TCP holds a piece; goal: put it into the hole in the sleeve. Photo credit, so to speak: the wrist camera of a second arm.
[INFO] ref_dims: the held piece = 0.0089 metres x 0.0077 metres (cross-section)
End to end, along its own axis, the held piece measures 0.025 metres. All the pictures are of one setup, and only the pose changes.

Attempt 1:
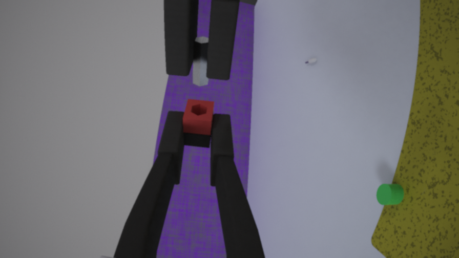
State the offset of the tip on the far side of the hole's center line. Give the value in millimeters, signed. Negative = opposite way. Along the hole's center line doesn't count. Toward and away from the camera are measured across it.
-0.2

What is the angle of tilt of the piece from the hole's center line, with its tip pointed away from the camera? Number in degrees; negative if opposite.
0.0

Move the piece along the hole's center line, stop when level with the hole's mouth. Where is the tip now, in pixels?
[199, 109]

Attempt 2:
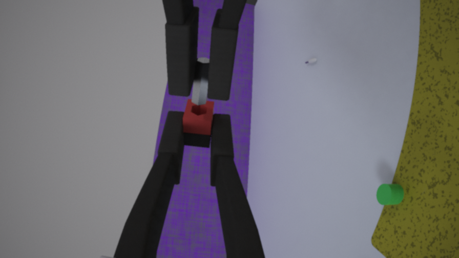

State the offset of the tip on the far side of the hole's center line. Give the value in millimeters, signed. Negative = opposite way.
-2.0

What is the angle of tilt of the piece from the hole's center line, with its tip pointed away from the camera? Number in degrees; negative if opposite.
-7.6

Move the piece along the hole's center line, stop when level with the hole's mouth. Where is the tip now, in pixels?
[198, 111]

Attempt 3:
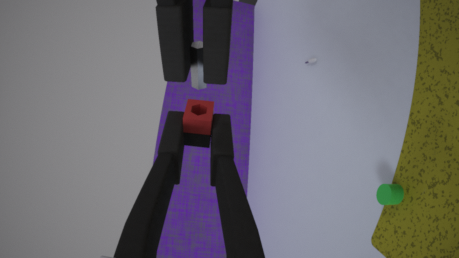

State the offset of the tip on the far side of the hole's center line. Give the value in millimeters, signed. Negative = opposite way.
0.1

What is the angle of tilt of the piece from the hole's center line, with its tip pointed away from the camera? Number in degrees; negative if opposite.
2.4

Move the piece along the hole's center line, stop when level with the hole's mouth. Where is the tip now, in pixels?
[198, 109]

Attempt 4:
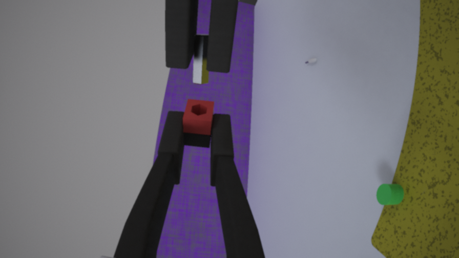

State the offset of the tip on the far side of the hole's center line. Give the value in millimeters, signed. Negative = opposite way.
-2.4

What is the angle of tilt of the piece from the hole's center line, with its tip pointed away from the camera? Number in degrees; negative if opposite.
-20.2

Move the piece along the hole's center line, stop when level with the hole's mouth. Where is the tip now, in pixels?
[199, 112]
